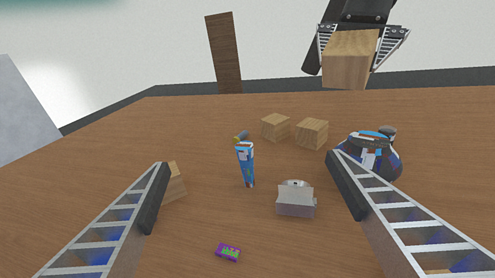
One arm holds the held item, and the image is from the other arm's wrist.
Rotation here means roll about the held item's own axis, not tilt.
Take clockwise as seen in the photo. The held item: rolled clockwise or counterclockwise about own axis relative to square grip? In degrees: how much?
counterclockwise, 10°

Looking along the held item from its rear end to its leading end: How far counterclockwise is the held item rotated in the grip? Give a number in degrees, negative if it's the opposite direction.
-10

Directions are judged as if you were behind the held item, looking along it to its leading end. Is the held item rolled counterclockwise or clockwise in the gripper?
clockwise

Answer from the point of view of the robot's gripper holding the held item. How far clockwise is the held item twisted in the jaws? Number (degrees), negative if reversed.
10
